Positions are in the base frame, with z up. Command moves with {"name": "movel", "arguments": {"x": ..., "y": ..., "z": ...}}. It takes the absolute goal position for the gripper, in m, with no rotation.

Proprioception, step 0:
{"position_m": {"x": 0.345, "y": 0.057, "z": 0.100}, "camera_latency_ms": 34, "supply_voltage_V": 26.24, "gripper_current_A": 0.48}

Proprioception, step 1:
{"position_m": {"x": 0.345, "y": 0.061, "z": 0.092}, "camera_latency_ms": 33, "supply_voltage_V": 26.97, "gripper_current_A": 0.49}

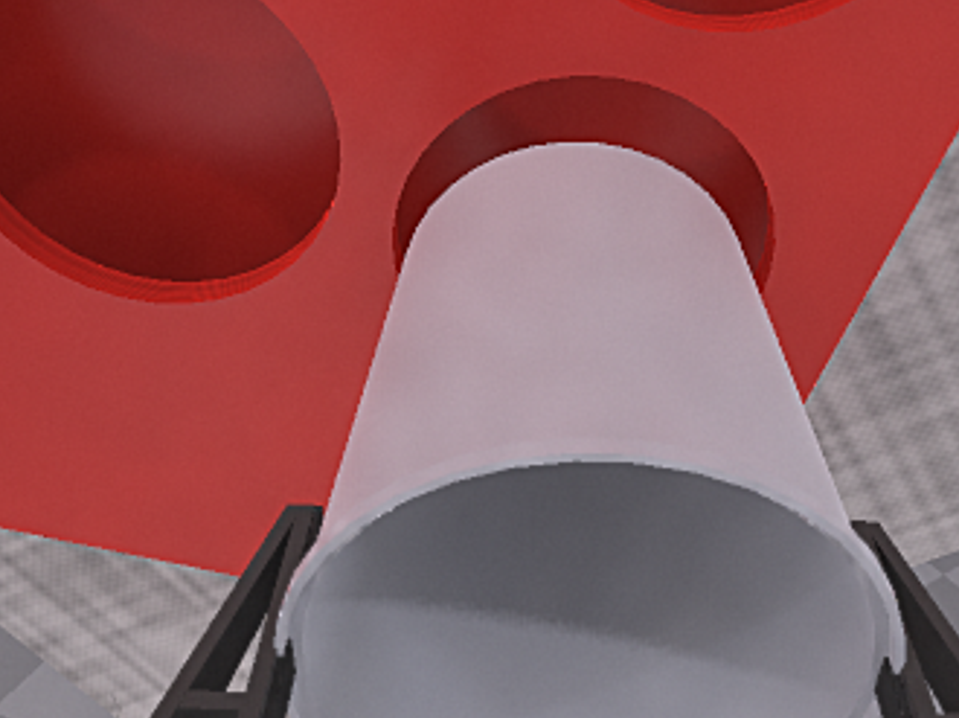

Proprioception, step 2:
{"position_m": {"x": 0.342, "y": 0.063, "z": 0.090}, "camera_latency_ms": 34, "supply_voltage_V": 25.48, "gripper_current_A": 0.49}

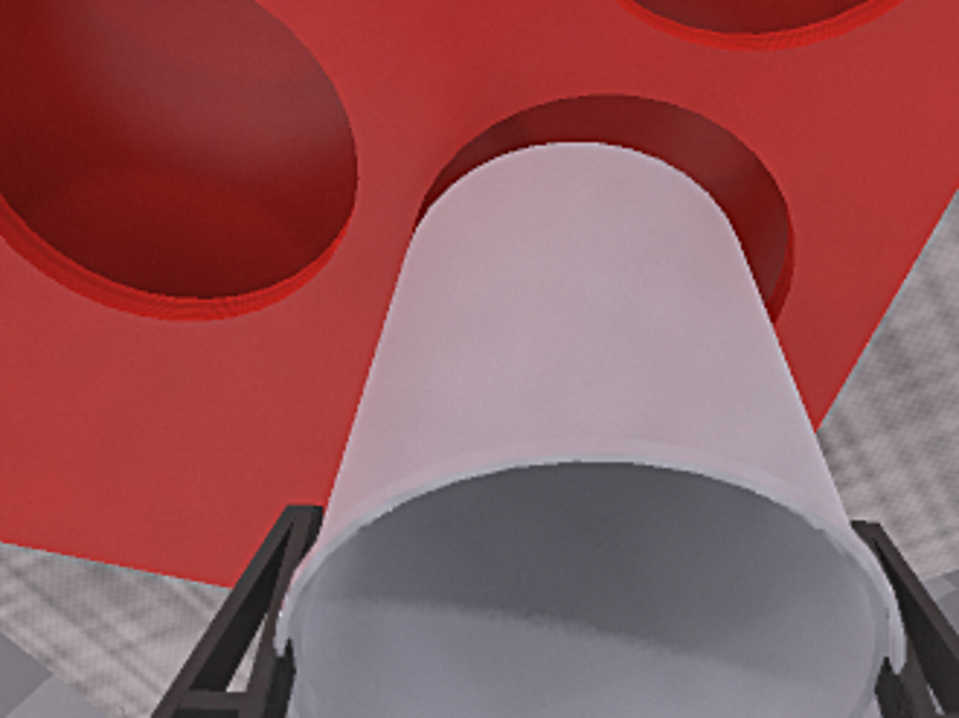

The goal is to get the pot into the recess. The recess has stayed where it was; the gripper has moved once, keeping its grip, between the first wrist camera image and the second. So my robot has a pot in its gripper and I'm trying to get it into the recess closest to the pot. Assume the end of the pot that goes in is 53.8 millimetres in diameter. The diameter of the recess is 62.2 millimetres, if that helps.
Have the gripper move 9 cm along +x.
{"name": "movel", "arguments": {"x": 0.432, "y": 0.063, "z": 0.090}}
